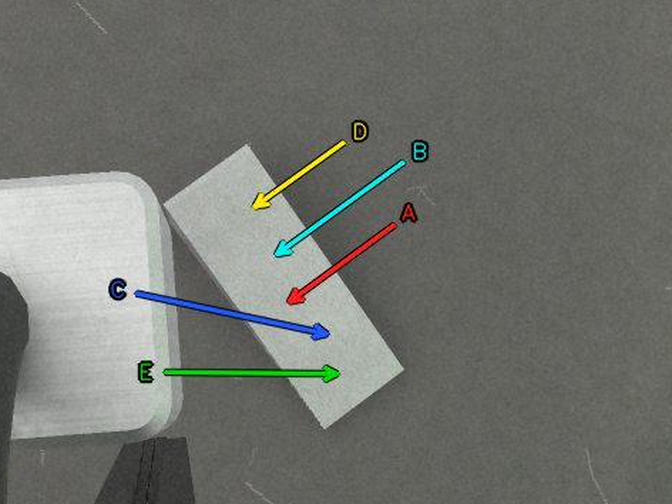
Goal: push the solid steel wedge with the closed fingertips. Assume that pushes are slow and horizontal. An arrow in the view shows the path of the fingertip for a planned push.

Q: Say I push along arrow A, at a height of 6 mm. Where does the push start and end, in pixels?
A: From (393, 225) to (290, 301)

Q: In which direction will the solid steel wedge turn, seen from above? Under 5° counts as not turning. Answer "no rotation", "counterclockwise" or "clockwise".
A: clockwise
